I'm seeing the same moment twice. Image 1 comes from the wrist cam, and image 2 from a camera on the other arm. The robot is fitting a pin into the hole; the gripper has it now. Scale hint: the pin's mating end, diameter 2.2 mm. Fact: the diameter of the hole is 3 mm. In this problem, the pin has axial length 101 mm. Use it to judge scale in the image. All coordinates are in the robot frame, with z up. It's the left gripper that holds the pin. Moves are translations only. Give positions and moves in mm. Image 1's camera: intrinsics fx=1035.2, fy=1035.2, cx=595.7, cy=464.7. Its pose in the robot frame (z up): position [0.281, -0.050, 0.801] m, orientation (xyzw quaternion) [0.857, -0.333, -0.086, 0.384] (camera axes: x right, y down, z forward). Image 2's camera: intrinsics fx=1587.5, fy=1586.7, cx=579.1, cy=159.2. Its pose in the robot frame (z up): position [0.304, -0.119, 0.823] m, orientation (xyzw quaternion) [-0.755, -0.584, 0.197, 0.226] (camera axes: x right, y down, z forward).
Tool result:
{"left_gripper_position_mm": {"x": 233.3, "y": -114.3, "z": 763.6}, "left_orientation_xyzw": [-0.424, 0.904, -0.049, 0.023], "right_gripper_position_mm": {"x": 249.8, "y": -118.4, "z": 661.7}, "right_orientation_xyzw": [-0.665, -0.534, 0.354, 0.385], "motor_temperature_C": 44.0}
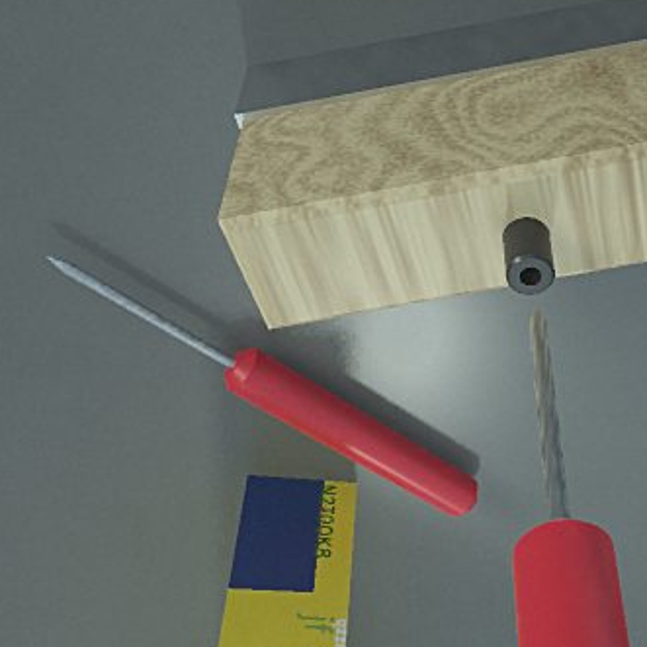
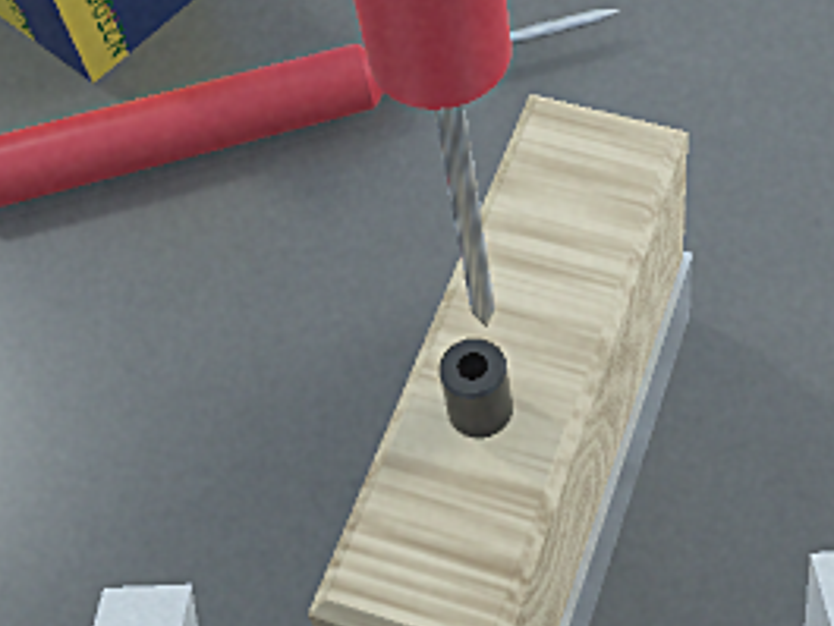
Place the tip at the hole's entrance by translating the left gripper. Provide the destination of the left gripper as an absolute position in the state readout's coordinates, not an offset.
{"x": 231.7, "y": -116.1, "z": 753.4}

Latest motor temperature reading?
44.0 C
